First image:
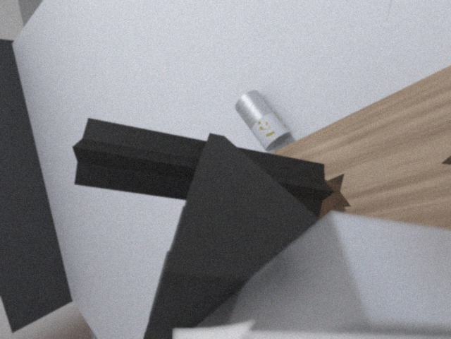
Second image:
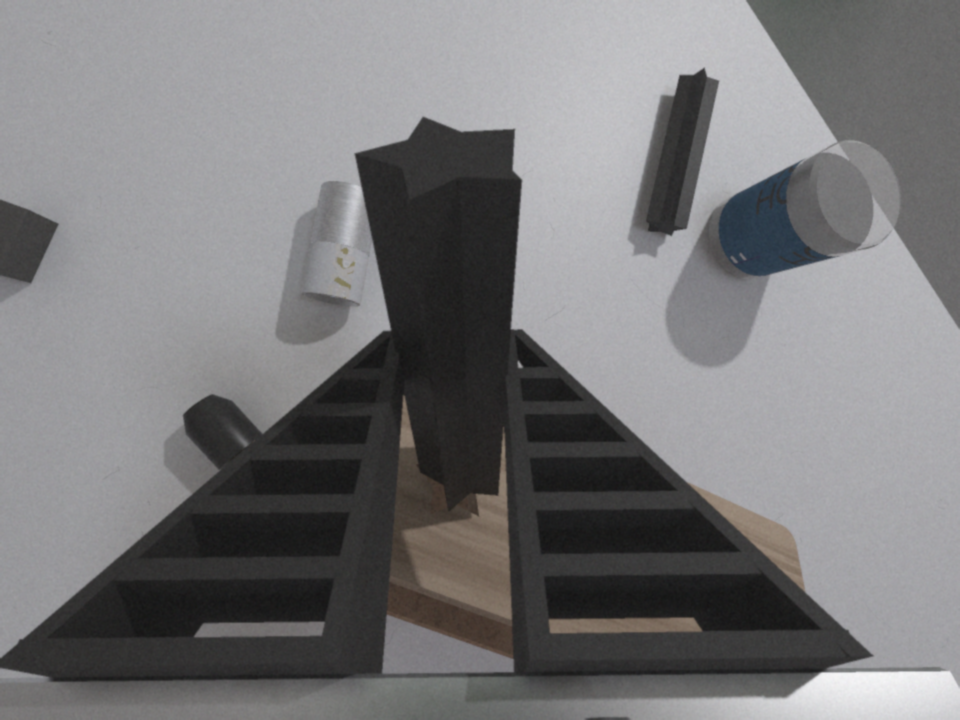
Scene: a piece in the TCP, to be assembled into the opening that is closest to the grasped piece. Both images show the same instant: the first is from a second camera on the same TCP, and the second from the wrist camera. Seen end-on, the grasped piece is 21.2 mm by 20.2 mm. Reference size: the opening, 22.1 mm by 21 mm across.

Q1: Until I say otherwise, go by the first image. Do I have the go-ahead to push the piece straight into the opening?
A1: No. Swing the piece's tail end 14° up in the image and 19° closer to the camera, pivoting on its tip. Turn it 14° clockwise, as seen from its tail end. Then guide it straight in.
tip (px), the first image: (316, 191)
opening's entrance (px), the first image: (325, 195)
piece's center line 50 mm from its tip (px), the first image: (191, 170)
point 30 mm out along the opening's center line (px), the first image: (277, 172)
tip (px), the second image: (462, 472)
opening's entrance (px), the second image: (454, 480)
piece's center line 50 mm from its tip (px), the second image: (455, 343)
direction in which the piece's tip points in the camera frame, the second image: [0.00, 0.65, 0.76]
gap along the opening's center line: 6.5 mm
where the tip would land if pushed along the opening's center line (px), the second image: (454, 480)
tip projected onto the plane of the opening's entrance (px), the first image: (324, 195)

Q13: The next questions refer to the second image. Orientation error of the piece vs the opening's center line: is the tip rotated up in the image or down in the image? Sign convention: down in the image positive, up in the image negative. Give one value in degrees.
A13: +6

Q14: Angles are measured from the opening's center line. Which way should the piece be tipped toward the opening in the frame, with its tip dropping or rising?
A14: rising
